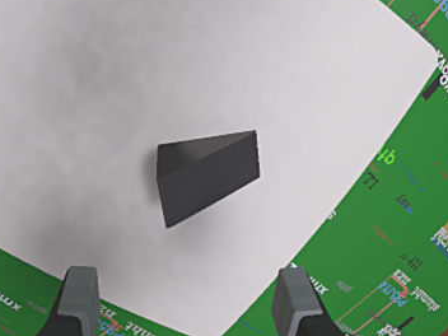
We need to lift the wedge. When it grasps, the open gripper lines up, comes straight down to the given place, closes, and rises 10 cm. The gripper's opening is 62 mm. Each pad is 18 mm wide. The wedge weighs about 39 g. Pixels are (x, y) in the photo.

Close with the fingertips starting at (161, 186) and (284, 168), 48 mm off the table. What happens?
The fingers miss it, and close on air.
